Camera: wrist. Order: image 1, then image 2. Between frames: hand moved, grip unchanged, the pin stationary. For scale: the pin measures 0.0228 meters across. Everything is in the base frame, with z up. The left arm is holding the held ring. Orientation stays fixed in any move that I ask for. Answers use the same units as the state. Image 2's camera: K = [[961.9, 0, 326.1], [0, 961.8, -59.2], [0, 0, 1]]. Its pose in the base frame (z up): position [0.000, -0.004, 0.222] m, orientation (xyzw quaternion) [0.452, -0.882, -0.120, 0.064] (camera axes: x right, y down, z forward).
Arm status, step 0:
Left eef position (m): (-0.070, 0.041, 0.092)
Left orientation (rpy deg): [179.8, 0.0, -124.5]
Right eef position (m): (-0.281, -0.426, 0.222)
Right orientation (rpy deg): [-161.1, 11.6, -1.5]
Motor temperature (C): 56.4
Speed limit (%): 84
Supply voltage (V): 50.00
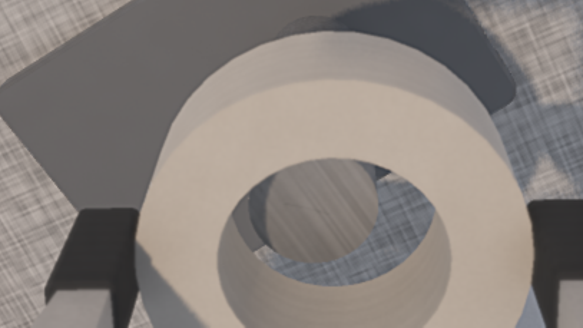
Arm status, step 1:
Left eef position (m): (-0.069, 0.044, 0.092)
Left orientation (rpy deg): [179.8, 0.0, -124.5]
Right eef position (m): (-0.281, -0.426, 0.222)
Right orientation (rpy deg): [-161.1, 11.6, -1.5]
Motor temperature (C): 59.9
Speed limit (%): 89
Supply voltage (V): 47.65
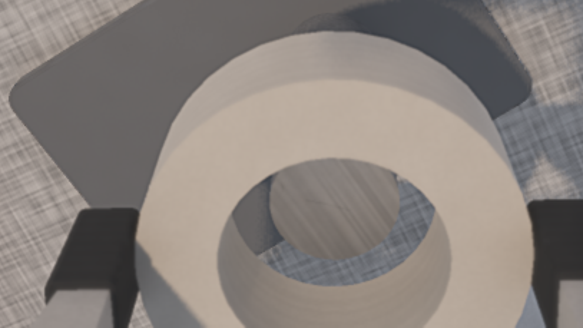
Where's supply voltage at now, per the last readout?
47.65 V
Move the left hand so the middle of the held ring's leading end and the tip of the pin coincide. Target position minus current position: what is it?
(-0.005, 0.003, -0.007)
